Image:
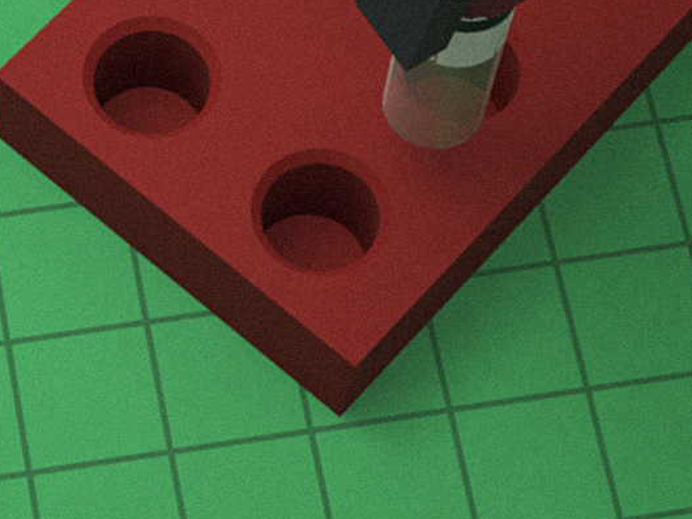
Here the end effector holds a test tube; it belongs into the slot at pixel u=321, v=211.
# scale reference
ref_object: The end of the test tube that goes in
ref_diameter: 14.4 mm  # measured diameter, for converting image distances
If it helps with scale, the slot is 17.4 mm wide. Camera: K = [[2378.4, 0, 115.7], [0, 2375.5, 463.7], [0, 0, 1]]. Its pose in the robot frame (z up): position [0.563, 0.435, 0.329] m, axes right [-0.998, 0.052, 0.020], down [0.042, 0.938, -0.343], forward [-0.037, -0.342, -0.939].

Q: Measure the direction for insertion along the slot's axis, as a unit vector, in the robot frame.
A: [0.00, 0.00, -1.00]
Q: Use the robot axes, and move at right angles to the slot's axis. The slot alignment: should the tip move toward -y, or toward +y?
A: +y
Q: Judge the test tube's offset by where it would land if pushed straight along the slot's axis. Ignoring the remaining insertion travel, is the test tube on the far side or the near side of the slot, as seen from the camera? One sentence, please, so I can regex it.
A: It is on the far side.
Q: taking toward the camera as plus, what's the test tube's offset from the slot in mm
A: -14.5 mm
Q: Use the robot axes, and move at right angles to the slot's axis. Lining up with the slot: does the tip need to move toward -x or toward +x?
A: +x
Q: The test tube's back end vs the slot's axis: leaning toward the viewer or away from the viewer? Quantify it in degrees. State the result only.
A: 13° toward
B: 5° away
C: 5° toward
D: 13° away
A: B
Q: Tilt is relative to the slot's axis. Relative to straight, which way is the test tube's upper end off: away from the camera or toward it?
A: Its upper end is off away from the camera.
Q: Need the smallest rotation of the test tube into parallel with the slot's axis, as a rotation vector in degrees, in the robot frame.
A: [-5, 0, 0]
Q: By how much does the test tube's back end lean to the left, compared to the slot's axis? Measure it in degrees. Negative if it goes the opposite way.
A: 1
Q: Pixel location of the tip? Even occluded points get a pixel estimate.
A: [432, 109]
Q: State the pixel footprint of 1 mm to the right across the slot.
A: 6.9
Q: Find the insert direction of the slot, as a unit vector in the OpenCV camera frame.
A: [-0.02, 0.34, 0.94]
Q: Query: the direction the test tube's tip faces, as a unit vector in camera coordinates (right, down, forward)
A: [-0.02, 0.42, 0.91]
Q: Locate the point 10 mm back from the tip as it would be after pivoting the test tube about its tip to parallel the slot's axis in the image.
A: [442, 73]
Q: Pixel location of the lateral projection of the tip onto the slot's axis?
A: [329, 177]
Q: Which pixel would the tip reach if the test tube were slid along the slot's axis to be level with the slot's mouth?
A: [421, 145]
